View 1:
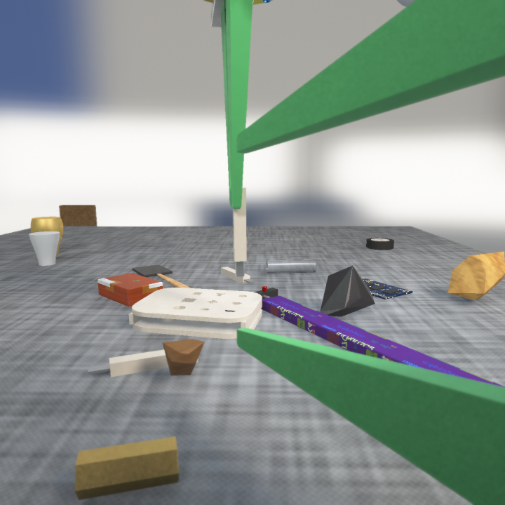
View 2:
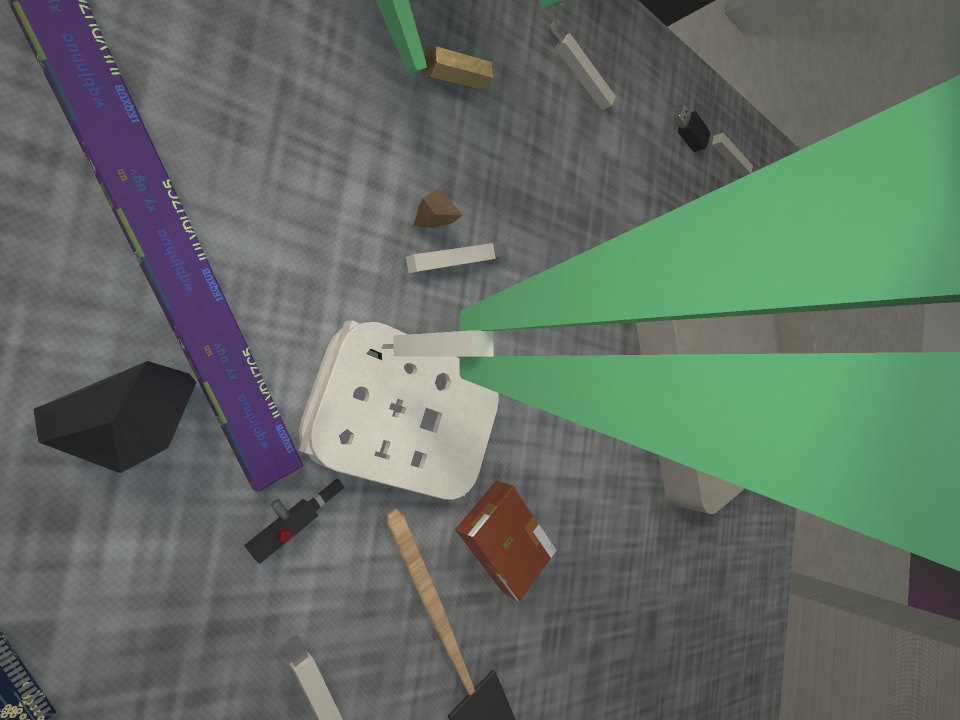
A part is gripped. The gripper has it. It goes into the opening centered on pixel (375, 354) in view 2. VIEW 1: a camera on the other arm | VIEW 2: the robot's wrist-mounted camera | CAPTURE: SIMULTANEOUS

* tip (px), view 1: [240, 276]
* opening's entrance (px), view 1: [229, 311]
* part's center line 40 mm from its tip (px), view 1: [239, 213]
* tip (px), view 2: [388, 346]
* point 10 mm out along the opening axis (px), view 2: [387, 353]
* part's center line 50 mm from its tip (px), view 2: [470, 344]
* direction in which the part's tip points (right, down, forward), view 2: [-0.61, 0.00, 0.79]
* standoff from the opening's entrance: 23.5 mm
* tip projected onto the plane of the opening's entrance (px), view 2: [360, 347]
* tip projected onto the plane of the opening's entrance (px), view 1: [240, 311]
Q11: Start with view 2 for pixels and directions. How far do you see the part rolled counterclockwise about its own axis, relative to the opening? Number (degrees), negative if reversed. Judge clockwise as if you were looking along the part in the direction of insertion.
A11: 20
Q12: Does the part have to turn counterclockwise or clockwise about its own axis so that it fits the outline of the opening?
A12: clockwise
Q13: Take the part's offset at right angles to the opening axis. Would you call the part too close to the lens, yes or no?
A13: Yes
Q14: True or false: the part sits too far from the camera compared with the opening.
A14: False
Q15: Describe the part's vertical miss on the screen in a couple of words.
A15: Too far up
